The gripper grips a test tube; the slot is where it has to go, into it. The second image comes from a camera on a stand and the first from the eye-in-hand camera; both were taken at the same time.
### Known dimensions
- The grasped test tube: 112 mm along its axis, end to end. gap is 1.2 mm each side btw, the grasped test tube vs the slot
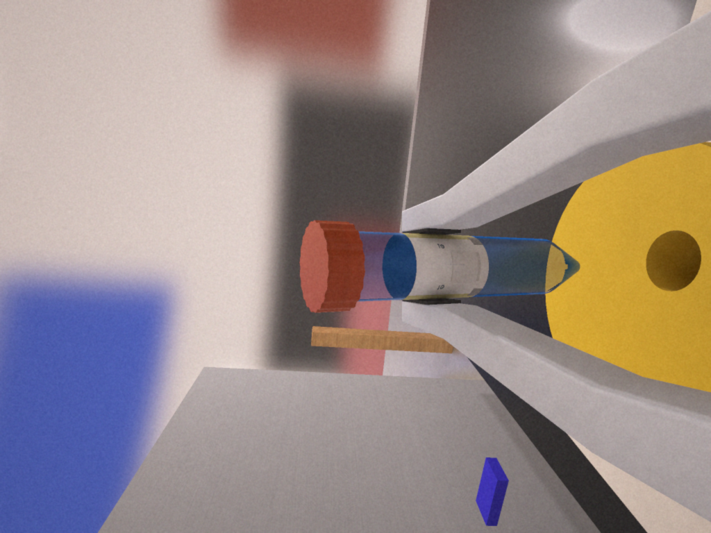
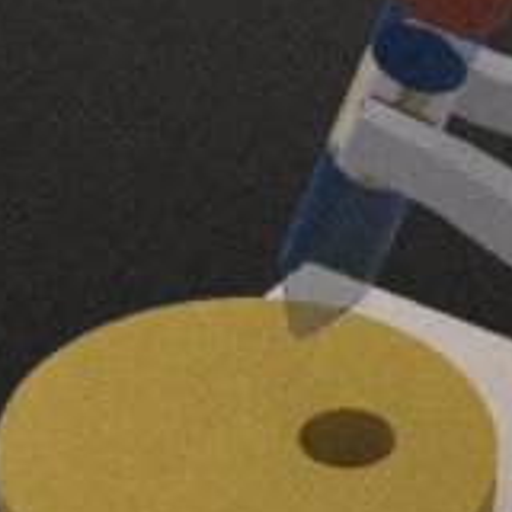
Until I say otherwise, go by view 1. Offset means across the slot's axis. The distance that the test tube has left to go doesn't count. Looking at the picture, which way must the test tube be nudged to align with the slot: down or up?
Up

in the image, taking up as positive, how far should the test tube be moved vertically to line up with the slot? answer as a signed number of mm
+5.3 mm

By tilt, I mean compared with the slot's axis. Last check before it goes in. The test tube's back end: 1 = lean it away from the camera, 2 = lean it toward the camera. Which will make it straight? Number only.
1

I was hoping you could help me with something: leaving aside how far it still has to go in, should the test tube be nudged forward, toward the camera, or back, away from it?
forward

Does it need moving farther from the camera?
No.

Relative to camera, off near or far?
Far

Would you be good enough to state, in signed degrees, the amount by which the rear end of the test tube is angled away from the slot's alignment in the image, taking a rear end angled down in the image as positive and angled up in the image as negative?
+3°

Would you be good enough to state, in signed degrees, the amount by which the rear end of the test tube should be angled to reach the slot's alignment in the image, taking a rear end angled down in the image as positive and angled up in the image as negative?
-3°

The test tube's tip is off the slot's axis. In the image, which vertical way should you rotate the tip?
Down
